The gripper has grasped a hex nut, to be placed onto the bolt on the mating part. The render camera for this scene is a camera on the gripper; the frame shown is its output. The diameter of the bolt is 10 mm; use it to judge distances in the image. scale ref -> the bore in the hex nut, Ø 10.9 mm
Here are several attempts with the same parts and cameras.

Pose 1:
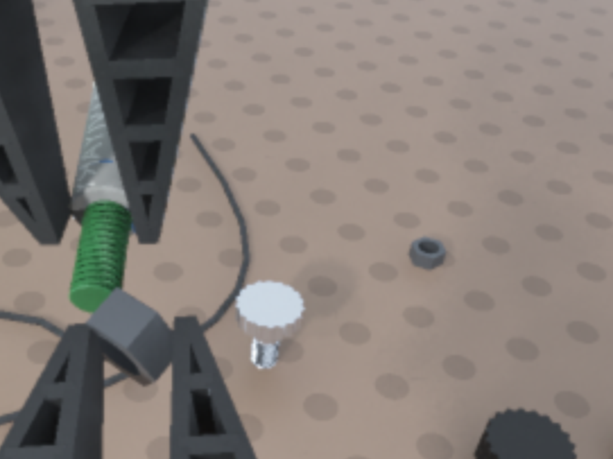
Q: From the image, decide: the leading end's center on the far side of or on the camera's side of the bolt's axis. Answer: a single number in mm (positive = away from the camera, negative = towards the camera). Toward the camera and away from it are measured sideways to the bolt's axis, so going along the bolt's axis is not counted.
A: -4
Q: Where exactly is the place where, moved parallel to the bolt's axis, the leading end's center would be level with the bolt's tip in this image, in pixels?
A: (148, 297)

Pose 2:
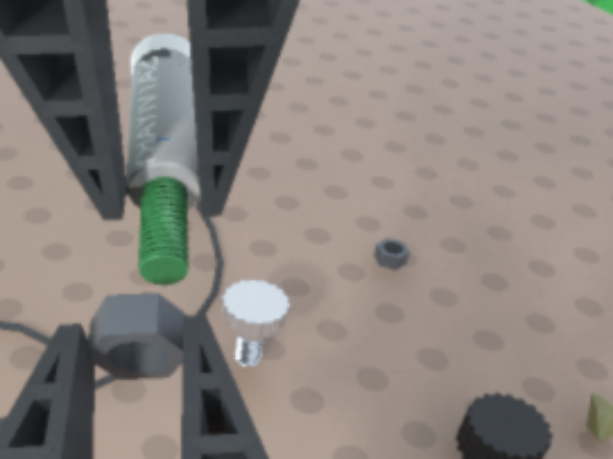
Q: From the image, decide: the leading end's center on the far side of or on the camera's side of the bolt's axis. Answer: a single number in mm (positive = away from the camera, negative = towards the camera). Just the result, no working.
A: -1
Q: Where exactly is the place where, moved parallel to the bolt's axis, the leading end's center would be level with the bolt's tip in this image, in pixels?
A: (141, 268)

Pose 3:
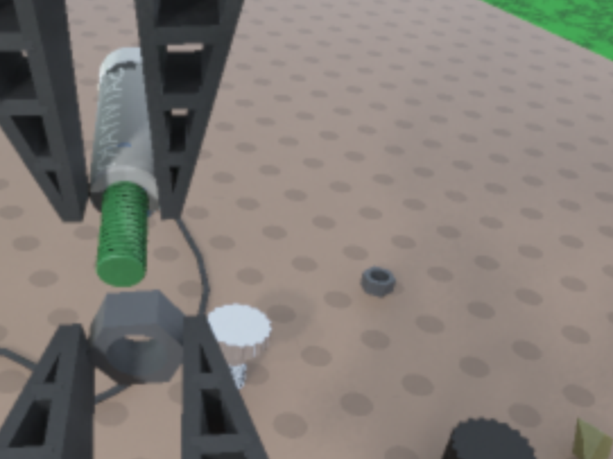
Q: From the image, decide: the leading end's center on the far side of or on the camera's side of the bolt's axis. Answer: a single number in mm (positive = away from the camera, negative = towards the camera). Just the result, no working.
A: -1
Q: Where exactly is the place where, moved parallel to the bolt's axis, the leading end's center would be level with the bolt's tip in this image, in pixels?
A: (141, 271)

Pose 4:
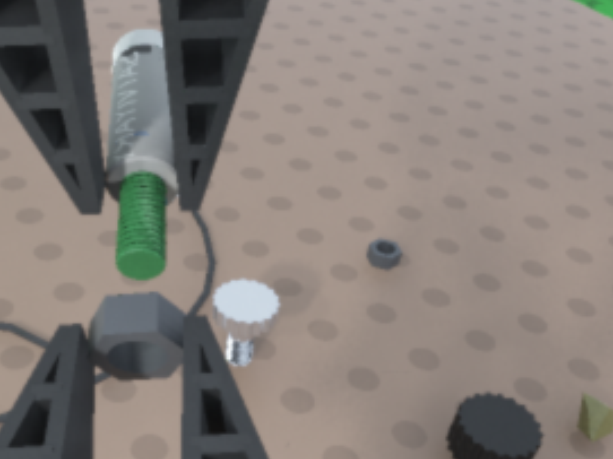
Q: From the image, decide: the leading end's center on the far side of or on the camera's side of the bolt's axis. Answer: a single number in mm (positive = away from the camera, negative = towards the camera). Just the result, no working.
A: 0
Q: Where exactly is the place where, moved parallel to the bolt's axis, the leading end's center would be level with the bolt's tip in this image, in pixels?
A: (140, 266)

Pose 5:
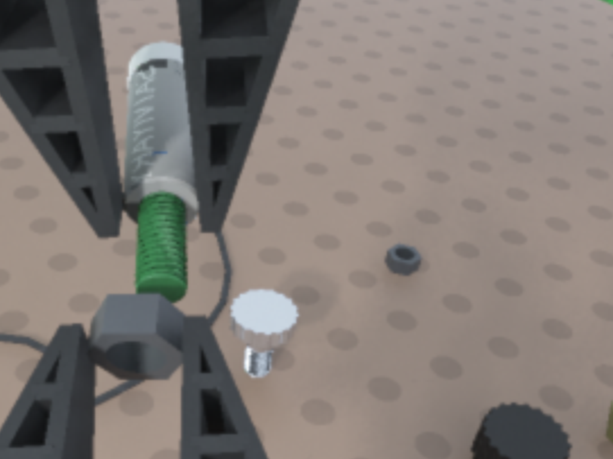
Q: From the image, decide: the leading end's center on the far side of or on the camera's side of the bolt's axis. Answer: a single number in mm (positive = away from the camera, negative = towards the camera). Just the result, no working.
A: +2
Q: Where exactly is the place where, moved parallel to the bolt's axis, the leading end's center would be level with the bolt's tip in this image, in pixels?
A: (141, 296)

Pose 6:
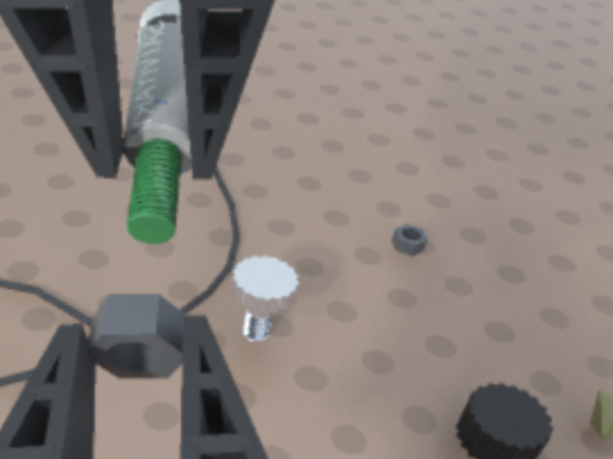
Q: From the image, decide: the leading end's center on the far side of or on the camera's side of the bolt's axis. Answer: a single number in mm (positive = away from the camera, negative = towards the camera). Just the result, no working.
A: 0
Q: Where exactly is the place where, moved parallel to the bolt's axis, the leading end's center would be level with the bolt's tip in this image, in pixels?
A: (151, 229)

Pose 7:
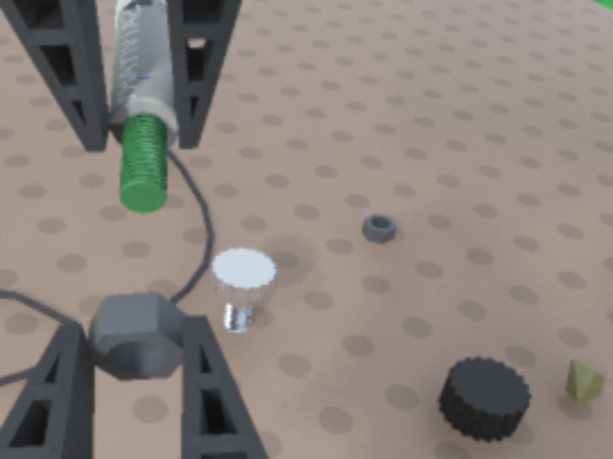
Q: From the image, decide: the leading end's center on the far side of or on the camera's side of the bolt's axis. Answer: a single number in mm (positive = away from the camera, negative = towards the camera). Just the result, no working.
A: 0
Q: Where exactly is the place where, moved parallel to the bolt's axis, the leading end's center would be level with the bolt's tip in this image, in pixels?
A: (143, 198)
